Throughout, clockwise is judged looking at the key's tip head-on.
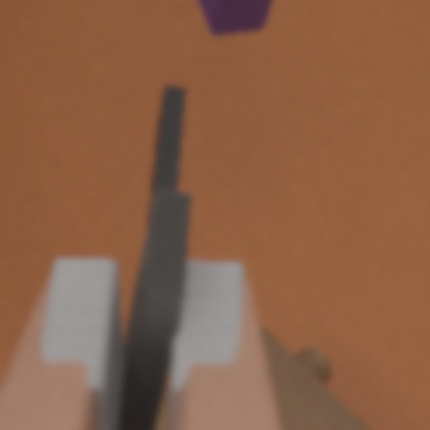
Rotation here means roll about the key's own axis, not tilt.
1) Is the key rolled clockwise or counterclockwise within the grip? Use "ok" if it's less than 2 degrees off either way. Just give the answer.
Counterclockwise
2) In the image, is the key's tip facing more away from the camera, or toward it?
Away
